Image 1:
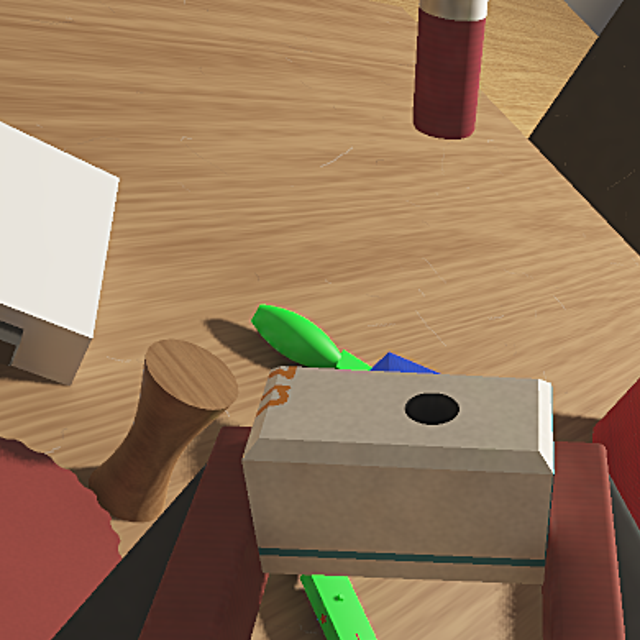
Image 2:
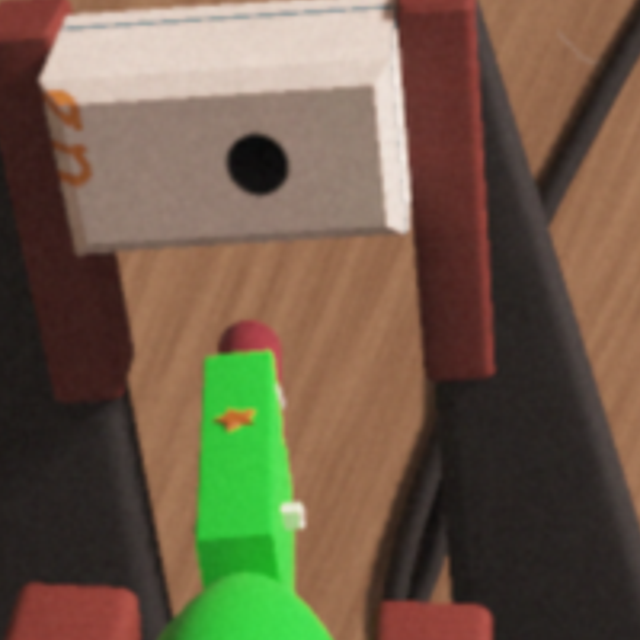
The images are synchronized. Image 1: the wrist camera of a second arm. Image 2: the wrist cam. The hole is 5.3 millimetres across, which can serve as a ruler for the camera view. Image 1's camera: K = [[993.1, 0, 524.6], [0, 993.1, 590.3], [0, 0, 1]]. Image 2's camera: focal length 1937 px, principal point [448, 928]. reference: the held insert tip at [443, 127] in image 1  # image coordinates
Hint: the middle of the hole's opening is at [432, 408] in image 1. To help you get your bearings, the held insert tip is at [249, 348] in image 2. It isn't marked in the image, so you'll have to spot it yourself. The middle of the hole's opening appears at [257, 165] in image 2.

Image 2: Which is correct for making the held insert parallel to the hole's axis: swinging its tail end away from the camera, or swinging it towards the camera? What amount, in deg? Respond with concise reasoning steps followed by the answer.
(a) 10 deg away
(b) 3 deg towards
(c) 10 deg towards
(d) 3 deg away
Tip at [249, 348]
30 mm back along its center line: [247, 567]
If it were straight, that would be at [210, 581]
The difference has a component of 20.5 px towards the camera
At about 13.44 px/mm, that's 20.5 / 13.44 = 1.5 mm
Its tail end leans asin(1.5 / 30) = 3° that way, so its tip points away from the camera
Answer: d

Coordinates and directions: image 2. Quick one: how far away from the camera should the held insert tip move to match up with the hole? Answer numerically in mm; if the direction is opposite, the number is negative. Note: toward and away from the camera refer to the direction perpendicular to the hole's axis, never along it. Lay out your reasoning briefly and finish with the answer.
Image 2: tip at [249, 348], hole at [257, 165]
Image 1: tip at [443, 127], hole at [432, 408]
Let g be the gap along the axis, d the offset away from image 2's camera, and s the offset to the right in image 2
s ≈ 1.9 mm
In image 2 it looks 12.4 mm out along the axis: 0.4 g + 0.92 d - 0.01 s = 12.4
In image 1 it looks 20.6 mm out along the axis: 0.81 g - 0.54 d - 0.21 s = 20.6
Solving: g = 27.1 mm, d = 1.7 mm
Answer: -1.7

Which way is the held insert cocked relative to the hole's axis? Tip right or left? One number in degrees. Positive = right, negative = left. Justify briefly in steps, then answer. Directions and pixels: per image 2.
Tip at [249, 348]
30 mm back along its center line: [247, 567]
If it were straight, that would be at [210, 581]
The difference has a component of 33.8 px right
At about 16.29 px/mm, that's 33.8 / 16.29 = 2.1 mm
Its tail end leans asin(2.1 / 30) = 4° that way, so its tip points left
Answer: -4

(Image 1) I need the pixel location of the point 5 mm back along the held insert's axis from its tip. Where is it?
[449, 55]

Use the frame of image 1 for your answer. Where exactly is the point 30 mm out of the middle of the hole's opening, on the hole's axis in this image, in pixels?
[428, 74]

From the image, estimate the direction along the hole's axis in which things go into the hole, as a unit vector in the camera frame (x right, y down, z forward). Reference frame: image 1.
[-0.06, 0.70, 0.72]

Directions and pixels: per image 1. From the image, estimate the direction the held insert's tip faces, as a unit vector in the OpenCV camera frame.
[-0.14, 0.71, 0.69]

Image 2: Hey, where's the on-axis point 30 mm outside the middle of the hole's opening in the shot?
[224, 339]

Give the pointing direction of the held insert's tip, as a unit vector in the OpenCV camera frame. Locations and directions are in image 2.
[-0.07, -0.67, 0.74]

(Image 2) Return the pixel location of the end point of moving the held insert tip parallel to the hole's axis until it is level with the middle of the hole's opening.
[276, 191]

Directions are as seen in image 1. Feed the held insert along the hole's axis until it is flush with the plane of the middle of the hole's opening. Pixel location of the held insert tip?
[443, 423]

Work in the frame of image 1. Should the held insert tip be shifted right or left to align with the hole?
Left

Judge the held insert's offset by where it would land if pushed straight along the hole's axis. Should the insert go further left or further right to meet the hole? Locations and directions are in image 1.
left
